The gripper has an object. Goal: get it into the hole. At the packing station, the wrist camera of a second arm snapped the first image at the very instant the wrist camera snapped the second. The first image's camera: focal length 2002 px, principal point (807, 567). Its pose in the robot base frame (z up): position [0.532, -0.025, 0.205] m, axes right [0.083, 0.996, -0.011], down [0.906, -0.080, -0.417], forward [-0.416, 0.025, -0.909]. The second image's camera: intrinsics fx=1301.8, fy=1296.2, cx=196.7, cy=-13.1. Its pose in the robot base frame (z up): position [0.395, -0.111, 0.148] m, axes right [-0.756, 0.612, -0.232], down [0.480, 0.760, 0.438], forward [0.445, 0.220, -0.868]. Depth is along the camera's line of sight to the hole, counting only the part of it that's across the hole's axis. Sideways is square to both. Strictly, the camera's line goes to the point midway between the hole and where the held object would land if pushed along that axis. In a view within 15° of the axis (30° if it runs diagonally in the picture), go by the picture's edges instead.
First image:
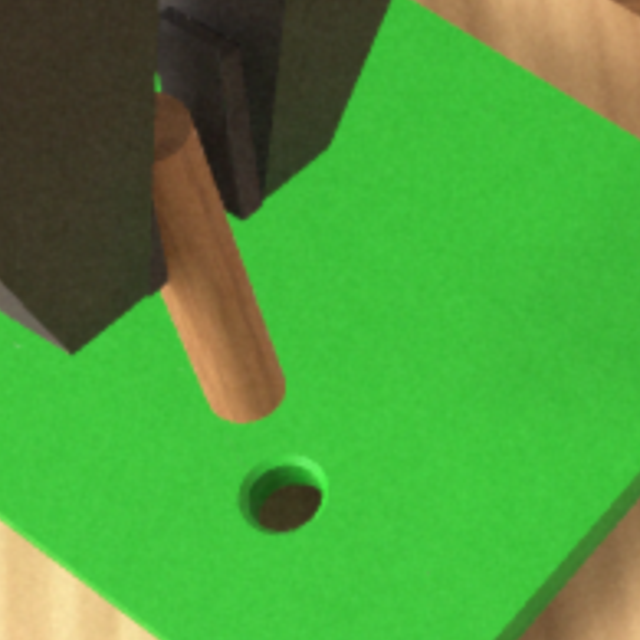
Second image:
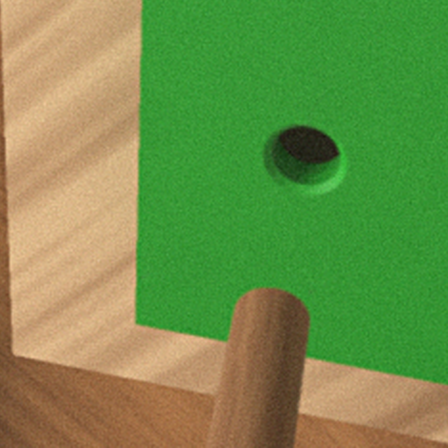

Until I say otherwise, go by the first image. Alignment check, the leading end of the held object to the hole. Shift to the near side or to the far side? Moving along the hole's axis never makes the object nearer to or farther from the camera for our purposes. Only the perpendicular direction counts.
far side
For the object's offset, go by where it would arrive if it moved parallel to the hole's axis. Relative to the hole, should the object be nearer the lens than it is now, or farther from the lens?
Farther
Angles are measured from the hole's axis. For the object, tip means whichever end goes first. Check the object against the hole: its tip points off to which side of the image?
Left
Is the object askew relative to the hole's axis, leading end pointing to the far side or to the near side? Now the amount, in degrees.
1° to the near side
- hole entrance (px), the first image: (283, 494)
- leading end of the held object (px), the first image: (246, 389)
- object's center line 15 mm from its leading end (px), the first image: (202, 277)
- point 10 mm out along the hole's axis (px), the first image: (253, 440)
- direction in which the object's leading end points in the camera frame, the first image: [-0.03, 0.46, 0.89]
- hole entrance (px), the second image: (304, 160)
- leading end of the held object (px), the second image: (272, 317)
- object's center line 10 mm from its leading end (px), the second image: (256, 408)
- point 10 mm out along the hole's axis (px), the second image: (286, 223)
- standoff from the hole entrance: 19.7 mm
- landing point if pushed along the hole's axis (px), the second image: (310, 179)
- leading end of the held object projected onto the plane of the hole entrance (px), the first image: (306, 501)
